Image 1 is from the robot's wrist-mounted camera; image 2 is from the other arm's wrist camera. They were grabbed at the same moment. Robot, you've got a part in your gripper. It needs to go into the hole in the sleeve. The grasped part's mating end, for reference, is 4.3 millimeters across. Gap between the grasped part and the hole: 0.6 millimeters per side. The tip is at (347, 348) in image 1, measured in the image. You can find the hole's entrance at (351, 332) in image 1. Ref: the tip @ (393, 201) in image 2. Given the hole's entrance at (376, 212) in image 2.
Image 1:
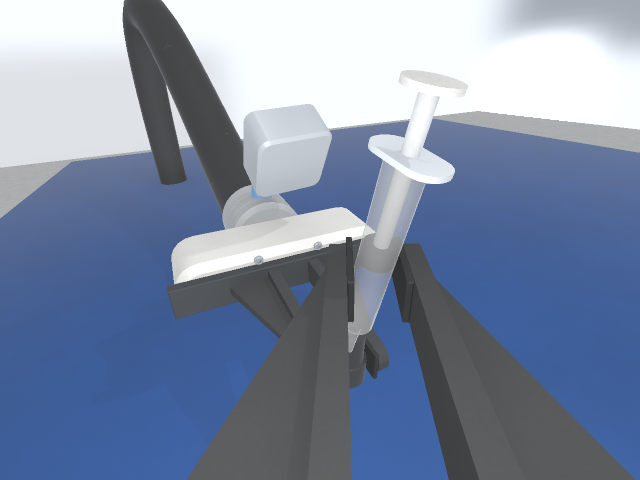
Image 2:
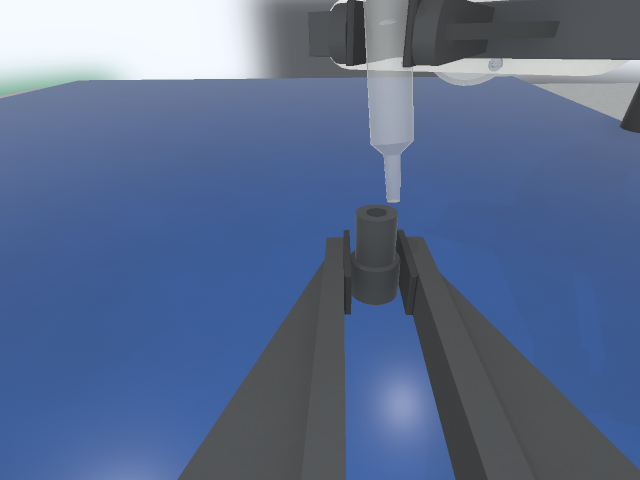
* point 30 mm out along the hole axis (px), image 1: (357, 267)
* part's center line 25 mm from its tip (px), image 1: (362, 300)
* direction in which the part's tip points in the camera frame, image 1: [-0.13, 0.78, 0.61]
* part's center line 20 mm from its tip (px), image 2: (391, 122)
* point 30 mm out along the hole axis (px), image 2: (381, 80)
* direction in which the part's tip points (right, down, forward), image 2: [0.10, 0.94, 0.33]
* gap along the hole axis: 0.4 mm
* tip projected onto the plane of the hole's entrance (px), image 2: (393, 202)
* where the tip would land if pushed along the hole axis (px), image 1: (347, 349)
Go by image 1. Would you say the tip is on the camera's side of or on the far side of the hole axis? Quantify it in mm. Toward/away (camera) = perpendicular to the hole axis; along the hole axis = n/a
8.0 mm to the camera's side
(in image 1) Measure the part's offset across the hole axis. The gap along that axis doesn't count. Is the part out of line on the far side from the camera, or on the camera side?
On the camera side, 8.0 mm.
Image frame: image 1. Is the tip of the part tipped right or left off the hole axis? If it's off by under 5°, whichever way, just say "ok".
left
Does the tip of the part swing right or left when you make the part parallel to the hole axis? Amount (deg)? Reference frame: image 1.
8° right
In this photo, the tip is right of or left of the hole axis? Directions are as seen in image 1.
left
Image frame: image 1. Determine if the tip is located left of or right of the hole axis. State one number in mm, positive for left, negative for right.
+0.9
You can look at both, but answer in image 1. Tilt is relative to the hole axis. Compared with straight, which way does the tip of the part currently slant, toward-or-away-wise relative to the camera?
Away from the camera
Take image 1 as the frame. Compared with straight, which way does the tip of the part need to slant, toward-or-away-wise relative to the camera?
Toward the camera
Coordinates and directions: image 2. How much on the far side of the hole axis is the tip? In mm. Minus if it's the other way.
+6.9
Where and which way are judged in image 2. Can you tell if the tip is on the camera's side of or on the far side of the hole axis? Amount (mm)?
6.9 mm to the far side
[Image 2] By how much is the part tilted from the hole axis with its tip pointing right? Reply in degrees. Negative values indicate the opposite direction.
+5
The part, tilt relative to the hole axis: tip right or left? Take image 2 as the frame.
right
